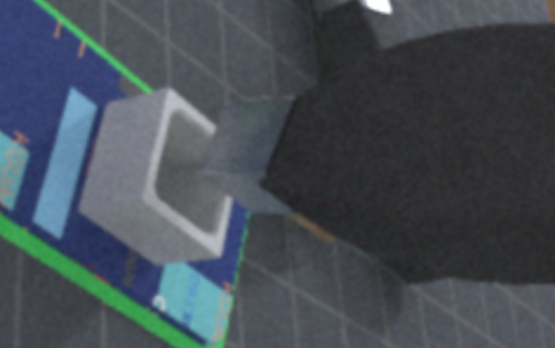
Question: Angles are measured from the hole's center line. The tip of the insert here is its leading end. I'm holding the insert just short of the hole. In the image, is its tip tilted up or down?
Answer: Up
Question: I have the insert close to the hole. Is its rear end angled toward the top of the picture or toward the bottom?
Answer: Bottom
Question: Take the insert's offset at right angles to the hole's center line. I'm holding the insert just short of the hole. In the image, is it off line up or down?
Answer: up
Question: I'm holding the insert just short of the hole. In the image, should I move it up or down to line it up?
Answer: down
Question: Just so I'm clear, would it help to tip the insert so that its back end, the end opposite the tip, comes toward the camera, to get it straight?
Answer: No
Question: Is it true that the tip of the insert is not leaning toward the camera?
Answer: Yes
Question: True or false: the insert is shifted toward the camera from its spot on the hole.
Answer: False
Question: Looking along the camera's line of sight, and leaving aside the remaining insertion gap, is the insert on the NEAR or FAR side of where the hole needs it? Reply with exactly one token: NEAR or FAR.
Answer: FAR
